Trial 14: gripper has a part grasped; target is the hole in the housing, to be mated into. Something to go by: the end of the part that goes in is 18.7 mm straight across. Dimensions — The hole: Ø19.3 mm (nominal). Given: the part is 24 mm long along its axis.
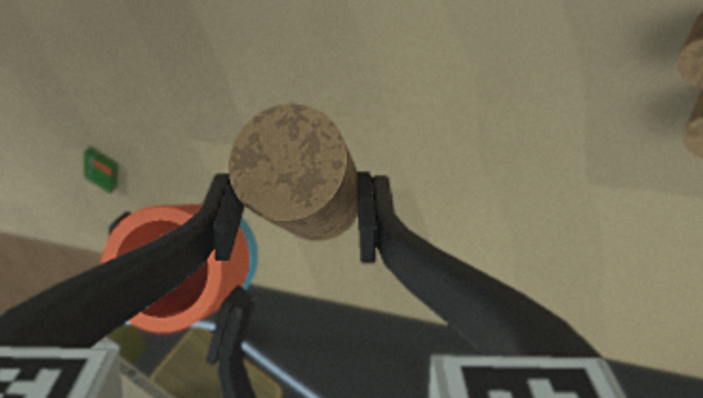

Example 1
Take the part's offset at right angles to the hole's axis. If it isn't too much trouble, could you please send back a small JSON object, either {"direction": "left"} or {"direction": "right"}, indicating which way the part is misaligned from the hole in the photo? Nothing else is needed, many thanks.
{"direction": "right"}
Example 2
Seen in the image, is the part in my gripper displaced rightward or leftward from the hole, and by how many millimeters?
Rightward, 32 mm
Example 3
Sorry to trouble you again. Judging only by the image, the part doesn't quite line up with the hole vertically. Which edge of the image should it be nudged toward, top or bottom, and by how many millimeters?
Bottom, 14 mm
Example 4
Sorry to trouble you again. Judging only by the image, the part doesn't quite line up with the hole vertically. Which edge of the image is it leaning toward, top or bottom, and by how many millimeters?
Top, 14 mm
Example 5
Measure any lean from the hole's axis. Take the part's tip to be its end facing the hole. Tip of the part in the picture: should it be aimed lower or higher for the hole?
higher
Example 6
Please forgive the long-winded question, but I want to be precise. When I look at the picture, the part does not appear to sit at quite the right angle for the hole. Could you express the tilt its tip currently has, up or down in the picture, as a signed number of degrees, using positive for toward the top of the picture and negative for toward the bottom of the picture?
-14°
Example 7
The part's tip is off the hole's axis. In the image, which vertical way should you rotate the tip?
Up
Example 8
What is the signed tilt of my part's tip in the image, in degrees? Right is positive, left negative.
6°
